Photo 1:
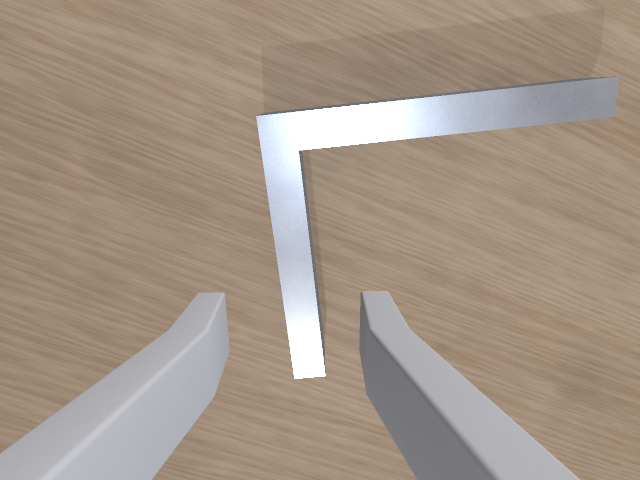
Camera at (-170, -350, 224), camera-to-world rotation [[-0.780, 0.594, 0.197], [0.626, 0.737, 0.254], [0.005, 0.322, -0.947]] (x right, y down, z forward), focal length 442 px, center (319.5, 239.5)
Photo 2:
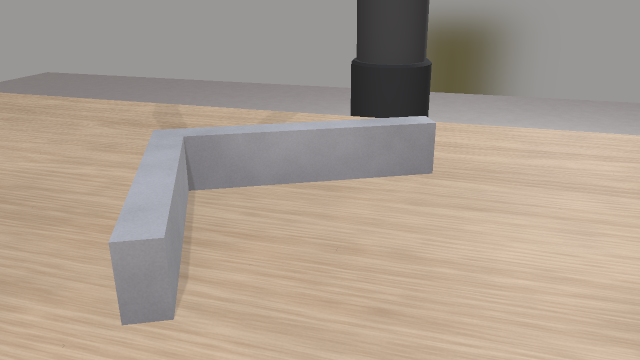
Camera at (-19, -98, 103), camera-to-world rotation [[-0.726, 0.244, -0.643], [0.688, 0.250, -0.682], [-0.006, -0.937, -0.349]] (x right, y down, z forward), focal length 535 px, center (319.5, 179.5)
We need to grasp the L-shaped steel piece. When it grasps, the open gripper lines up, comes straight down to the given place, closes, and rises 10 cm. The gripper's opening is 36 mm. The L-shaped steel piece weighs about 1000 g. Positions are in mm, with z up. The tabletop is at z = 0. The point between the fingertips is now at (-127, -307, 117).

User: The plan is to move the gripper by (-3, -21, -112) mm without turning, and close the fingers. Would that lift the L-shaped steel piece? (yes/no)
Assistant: yes

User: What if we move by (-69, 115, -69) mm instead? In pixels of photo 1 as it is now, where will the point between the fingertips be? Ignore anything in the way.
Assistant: (580, 336)

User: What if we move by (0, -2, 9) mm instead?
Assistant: (286, 335)

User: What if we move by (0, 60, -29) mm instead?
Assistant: (401, 395)
